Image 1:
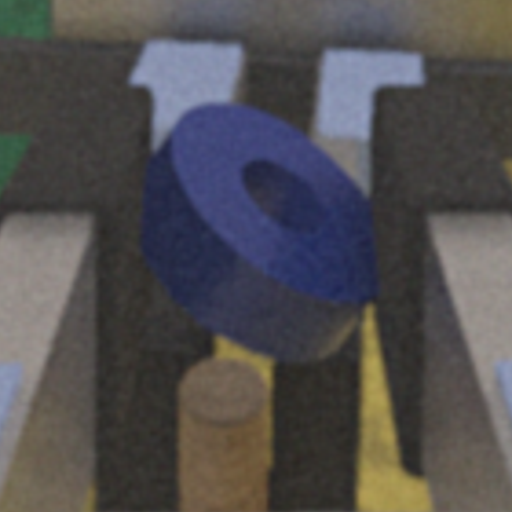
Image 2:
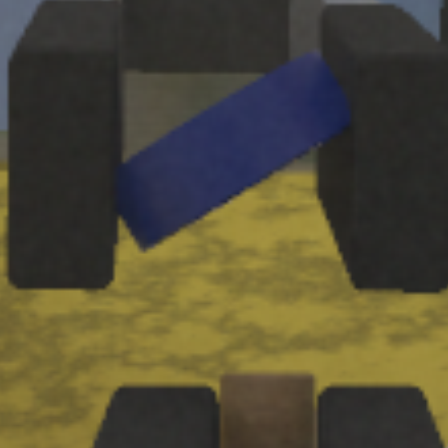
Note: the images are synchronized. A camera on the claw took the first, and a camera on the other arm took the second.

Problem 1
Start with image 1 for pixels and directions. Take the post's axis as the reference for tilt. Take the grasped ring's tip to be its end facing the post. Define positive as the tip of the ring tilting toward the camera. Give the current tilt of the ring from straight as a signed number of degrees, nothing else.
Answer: 3
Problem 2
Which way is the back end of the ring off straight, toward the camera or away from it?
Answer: Away from the camera, by 3°.
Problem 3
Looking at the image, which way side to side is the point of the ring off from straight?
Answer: Left
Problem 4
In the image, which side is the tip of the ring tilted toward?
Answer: Left
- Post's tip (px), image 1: (223, 388)
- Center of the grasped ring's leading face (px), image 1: (239, 256)
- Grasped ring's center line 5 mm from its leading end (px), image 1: (265, 220)
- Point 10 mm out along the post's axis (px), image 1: (223, 316)
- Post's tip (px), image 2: (268, 371)
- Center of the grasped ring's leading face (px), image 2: (252, 186)
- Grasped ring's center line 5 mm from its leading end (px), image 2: (227, 145)
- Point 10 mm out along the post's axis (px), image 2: (268, 270)
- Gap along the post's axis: 18 mm
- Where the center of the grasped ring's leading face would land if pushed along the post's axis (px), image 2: (251, 371)
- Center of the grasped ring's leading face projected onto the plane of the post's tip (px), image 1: (238, 392)
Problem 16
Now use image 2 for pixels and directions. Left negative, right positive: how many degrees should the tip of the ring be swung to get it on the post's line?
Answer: -31°
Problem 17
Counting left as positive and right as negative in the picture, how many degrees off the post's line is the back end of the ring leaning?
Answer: 31°
